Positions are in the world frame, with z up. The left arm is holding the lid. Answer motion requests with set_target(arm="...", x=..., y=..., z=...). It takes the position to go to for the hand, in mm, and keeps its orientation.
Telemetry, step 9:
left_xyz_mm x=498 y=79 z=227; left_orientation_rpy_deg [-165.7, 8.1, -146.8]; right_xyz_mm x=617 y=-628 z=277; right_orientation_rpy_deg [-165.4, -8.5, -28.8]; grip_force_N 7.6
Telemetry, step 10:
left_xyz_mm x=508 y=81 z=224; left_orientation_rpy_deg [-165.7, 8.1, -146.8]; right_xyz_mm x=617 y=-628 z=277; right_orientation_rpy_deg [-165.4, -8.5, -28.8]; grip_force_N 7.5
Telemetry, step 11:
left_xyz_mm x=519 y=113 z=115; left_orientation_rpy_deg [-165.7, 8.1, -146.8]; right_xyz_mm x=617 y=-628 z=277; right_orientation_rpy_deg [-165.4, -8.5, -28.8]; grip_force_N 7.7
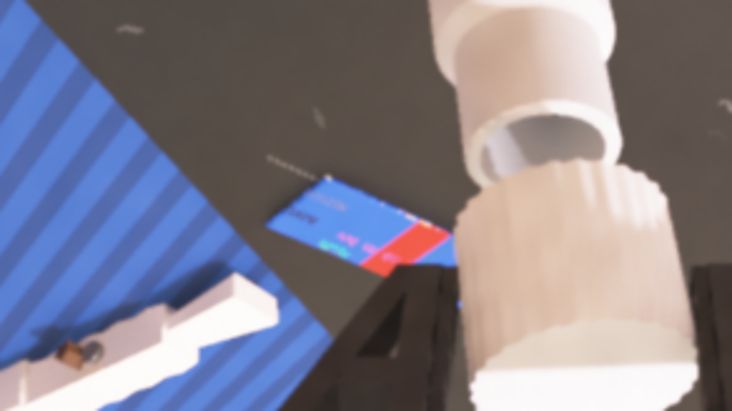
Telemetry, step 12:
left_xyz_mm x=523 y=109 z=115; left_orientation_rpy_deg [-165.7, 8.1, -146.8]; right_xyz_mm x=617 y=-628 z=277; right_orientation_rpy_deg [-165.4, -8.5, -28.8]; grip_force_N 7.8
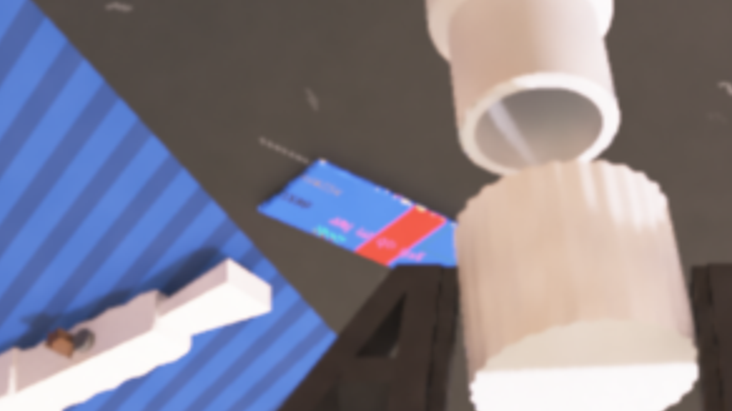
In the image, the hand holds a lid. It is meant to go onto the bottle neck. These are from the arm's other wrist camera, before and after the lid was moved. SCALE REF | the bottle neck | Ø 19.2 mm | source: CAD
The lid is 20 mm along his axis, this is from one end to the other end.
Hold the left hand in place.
set_target(arm="left", x=523, y=109, z=115)
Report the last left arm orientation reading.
[-165.7, 8.1, -146.8]
